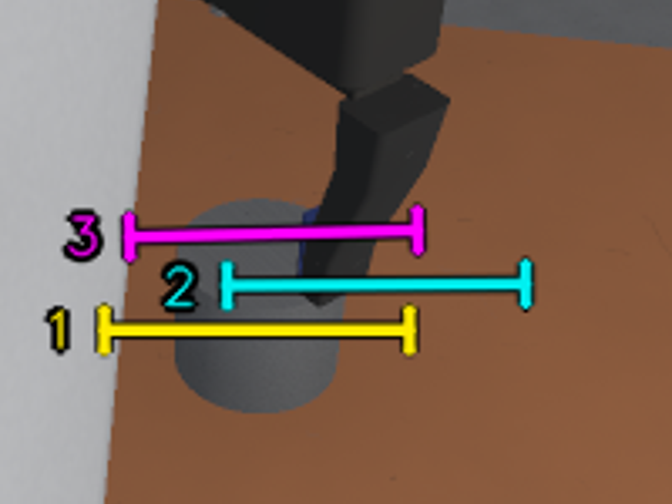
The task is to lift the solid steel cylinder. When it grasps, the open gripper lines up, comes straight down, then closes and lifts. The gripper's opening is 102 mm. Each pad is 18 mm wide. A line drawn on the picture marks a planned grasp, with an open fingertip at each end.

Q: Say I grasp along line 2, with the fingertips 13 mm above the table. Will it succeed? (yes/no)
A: no
